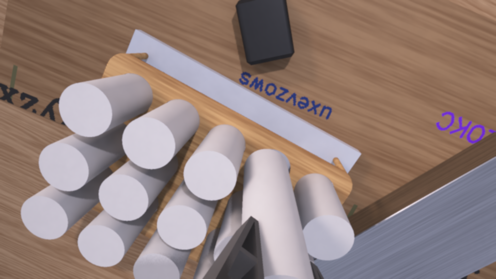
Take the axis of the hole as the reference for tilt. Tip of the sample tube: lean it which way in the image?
Right
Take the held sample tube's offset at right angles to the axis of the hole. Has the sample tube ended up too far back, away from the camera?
No
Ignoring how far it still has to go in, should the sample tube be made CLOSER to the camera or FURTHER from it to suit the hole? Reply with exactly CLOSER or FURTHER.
FURTHER
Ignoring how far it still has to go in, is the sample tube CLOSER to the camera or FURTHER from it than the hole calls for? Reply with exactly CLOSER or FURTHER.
CLOSER
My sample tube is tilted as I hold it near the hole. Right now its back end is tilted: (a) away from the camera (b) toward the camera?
a
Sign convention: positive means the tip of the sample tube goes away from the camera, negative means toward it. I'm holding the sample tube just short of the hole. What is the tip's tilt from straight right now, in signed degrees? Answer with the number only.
-6
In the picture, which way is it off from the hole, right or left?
left
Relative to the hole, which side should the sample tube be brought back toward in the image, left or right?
Right
